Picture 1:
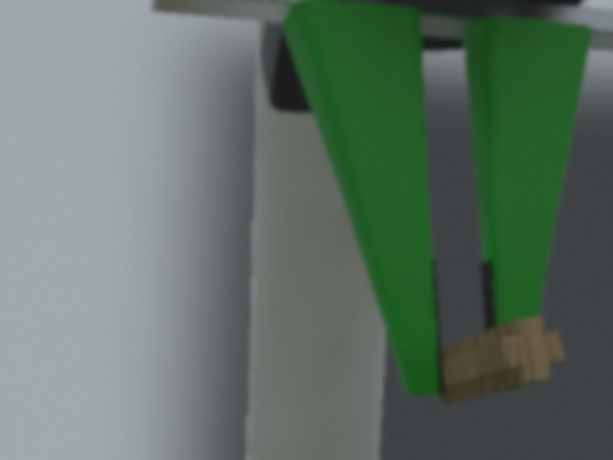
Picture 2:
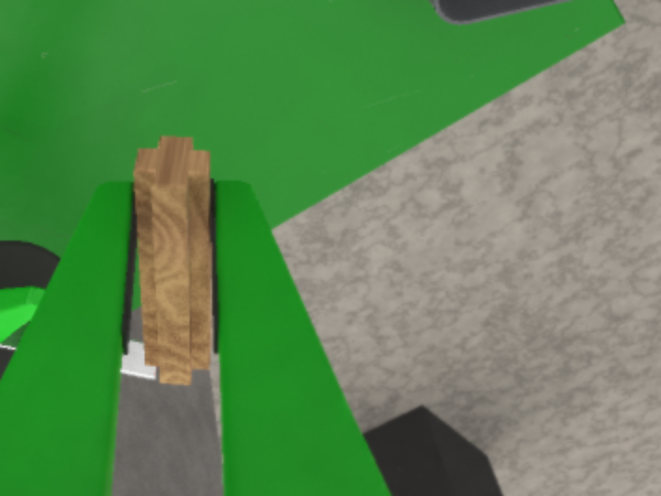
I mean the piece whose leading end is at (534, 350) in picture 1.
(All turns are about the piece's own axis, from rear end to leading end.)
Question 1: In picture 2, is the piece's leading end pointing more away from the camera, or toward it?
Away
